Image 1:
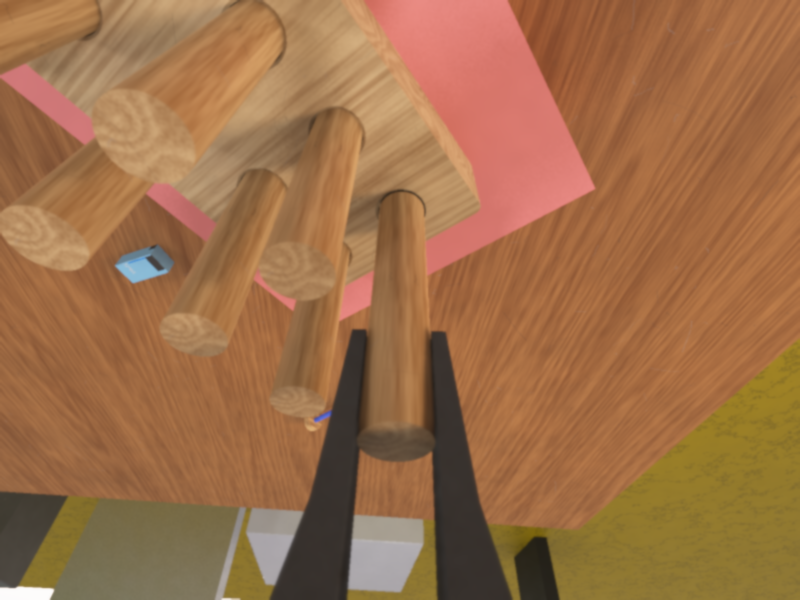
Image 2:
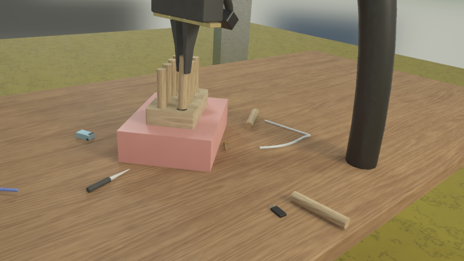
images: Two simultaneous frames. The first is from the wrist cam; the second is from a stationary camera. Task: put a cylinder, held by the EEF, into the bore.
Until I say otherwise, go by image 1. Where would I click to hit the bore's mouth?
(400,211)
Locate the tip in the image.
(401,211)
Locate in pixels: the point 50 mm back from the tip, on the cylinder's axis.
(399,314)
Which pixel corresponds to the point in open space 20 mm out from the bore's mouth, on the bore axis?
(399,246)
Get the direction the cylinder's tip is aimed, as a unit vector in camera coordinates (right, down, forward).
[0.03, -0.66, 0.75]
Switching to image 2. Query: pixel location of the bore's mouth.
(181,108)
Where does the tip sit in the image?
(182,107)
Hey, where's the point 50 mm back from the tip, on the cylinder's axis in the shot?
(183,78)
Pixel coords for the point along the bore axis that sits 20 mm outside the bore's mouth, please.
(181,97)
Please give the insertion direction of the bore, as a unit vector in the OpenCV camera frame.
[-0.06, 0.91, 0.40]
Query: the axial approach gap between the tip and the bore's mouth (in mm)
1.9 mm
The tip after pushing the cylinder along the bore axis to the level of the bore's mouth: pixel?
(182,108)
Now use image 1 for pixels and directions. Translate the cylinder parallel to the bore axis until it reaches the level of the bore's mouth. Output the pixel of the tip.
(401,208)
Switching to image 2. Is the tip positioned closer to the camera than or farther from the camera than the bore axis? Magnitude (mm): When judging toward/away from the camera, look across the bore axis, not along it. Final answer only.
Farther, 0.4 mm
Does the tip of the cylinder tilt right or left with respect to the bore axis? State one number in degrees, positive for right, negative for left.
-1
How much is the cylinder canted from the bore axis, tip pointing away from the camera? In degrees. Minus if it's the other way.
-1
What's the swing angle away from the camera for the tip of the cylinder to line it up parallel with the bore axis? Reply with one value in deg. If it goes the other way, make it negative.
1
